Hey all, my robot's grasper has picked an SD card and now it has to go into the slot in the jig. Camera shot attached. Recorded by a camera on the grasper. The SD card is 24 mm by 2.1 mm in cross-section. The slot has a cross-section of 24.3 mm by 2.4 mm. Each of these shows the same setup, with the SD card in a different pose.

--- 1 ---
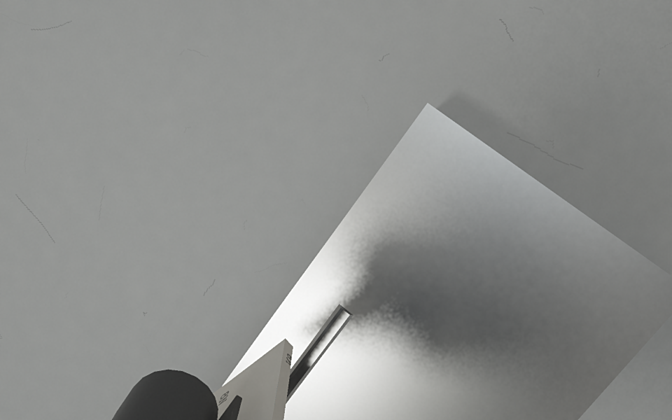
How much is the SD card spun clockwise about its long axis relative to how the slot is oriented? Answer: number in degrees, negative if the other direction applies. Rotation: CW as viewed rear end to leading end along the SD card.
16
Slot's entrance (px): (312, 354)
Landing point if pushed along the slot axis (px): (290, 338)

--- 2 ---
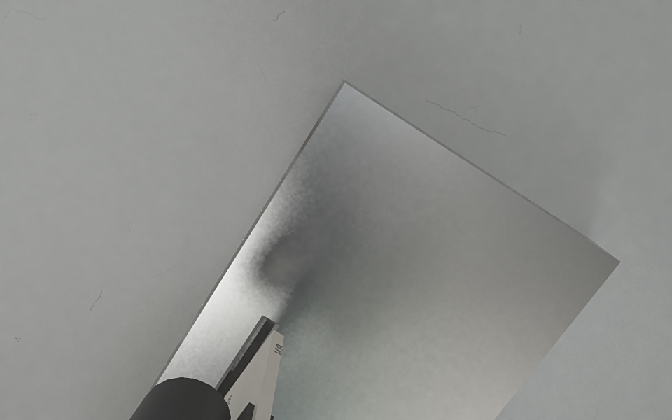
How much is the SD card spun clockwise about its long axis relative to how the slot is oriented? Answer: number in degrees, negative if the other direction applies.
2
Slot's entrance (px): (237, 371)
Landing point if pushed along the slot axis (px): (250, 349)
